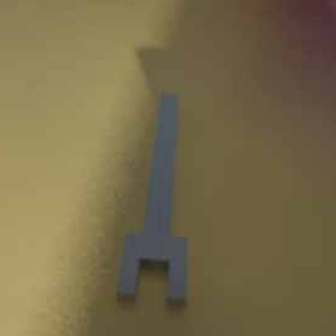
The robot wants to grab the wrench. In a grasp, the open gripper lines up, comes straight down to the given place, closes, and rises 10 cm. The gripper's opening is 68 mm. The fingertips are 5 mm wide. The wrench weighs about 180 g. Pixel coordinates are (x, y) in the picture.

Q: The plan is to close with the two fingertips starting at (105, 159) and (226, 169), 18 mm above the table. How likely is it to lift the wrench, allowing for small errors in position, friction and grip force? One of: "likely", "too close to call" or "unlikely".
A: unlikely
